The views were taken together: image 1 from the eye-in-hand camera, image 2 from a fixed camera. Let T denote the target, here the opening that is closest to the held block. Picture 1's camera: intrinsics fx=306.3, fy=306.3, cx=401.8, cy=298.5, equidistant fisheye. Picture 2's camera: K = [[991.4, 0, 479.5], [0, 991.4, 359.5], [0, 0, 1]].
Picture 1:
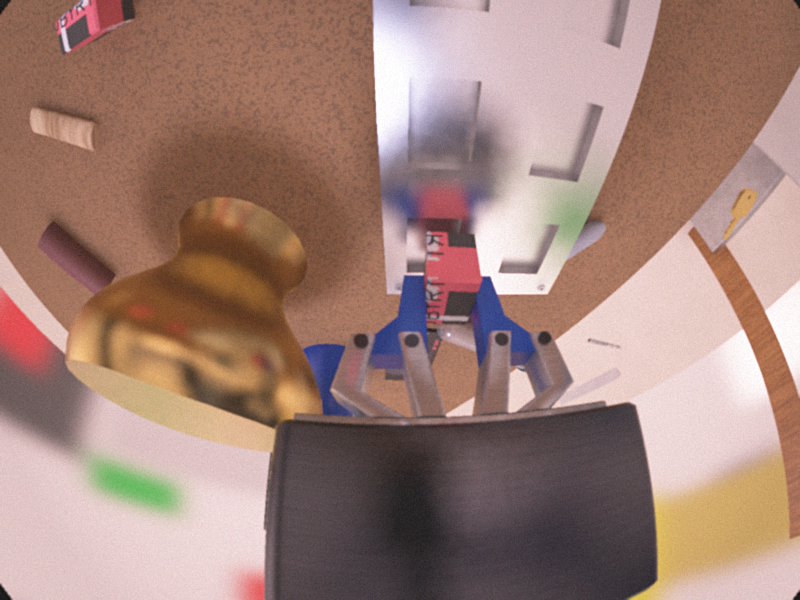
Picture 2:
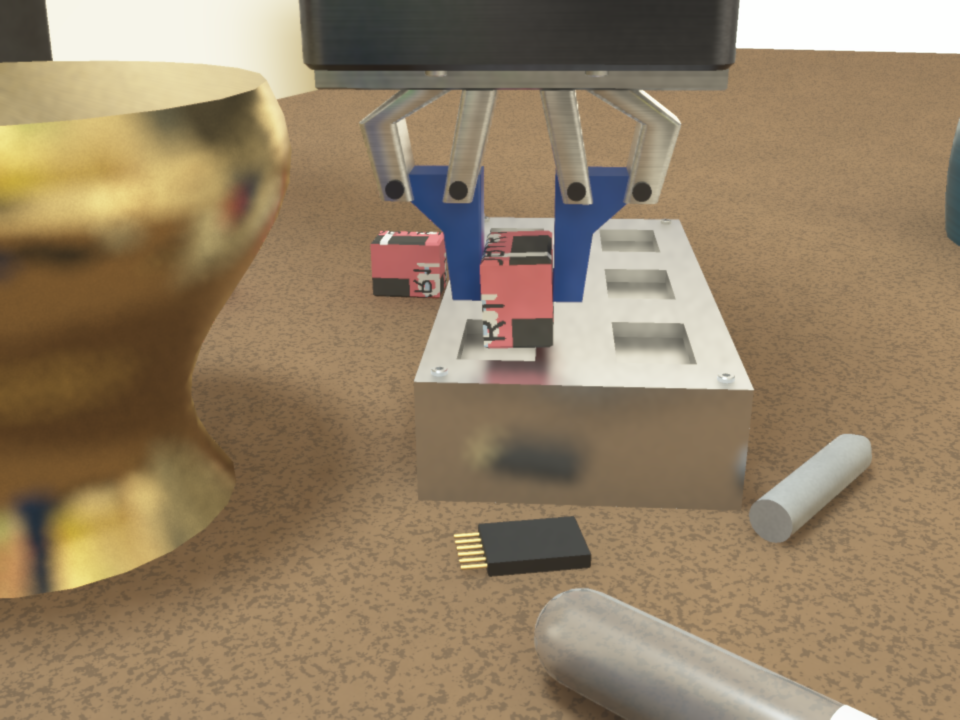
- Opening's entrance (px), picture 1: [431, 247]
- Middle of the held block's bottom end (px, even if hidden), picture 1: [446, 256]
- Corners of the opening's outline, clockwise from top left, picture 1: [407, 217], [461, 218], [452, 273], [406, 272]
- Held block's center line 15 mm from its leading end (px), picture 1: [449, 287]
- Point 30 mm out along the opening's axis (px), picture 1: [437, 312]
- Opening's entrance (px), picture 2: [499, 338]
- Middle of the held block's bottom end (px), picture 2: [520, 329]
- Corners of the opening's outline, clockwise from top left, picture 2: [466, 319], [537, 320], [534, 360], [456, 359]
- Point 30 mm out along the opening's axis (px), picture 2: [499, 227]
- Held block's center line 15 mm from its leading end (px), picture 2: [518, 274]
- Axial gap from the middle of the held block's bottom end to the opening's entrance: 3.3 mm
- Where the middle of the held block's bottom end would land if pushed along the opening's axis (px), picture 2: [520, 341]
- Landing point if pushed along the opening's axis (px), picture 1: [446, 250]

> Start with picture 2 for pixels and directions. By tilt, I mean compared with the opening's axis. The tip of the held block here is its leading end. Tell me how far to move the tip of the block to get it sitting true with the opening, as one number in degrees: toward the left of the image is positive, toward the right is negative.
3°

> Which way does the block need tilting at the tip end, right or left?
Left

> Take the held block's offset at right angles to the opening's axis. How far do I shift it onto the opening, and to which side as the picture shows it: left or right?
5.7 mm to the left

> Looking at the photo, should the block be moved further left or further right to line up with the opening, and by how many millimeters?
Further left, 5.7 mm

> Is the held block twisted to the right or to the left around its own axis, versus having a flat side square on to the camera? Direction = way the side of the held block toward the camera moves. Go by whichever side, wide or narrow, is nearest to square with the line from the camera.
Left

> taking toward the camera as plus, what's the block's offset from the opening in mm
+1.8 mm

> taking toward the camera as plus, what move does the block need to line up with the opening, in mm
-1.8 mm
